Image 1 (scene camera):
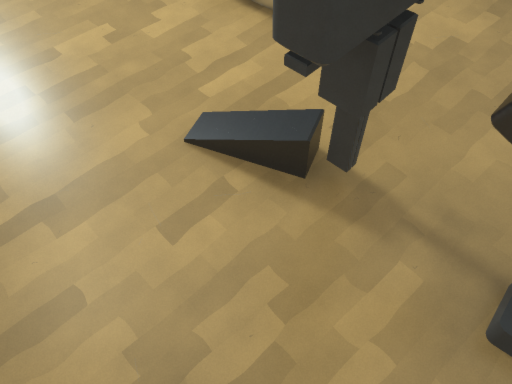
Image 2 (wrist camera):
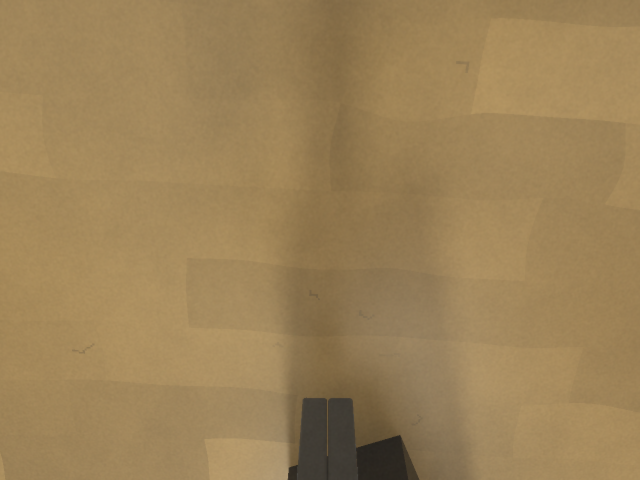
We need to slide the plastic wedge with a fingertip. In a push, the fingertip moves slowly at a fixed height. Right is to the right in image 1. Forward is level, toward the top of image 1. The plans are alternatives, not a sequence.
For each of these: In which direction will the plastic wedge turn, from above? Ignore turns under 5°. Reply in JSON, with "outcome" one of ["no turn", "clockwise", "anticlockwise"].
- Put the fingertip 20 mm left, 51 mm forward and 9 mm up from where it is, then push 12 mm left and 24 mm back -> {"outcome": "clockwise"}
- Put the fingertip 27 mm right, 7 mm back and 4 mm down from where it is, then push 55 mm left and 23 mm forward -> {"outcome": "no turn"}
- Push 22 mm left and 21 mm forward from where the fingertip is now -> {"outcome": "anticlockwise"}
